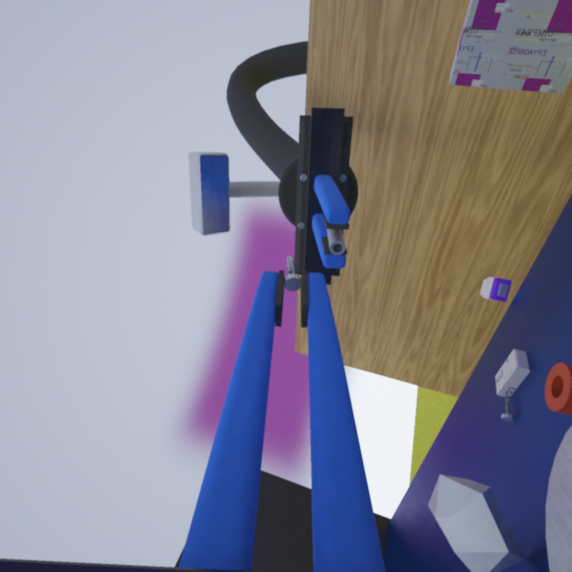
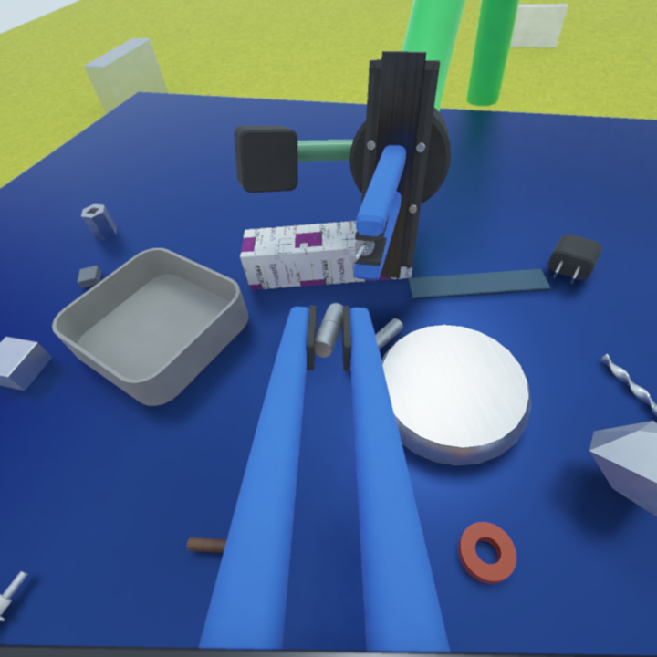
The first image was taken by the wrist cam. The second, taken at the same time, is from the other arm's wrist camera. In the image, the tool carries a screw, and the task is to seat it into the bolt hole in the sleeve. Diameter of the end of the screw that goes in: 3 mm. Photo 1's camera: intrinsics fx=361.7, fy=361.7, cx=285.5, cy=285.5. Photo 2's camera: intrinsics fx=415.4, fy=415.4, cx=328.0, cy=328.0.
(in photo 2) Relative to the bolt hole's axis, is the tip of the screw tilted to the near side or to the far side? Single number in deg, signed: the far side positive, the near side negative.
-3

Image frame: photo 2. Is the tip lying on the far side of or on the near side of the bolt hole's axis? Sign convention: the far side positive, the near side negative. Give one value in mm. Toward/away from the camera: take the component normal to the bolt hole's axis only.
-20.8

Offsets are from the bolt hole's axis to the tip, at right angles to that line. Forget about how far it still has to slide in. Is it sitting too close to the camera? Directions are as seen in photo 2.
Yes

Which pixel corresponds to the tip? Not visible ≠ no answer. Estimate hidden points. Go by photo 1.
(290, 258)

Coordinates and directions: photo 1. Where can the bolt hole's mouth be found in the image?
(337, 248)

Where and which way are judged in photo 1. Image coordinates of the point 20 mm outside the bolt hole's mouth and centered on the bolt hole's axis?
(342, 271)

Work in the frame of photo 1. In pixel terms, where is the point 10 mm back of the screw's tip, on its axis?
(291, 272)

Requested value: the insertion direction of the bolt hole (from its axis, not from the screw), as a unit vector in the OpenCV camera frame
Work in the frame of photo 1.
[0.03, -0.54, 0.84]

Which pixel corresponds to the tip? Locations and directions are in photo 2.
(352, 258)

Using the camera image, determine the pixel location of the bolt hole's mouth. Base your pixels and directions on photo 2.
(336, 311)

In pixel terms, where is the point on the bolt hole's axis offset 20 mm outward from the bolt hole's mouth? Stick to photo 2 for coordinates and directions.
(346, 286)

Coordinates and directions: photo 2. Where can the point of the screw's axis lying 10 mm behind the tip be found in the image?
(360, 250)

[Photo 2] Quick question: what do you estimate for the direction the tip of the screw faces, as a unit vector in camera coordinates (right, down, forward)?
[-0.32, 0.44, -0.84]

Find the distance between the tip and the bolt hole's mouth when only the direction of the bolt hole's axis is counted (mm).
2.3

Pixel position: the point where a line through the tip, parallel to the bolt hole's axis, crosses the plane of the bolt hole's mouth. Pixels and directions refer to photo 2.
(351, 261)

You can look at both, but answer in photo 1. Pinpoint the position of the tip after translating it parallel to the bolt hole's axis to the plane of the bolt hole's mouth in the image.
(290, 256)
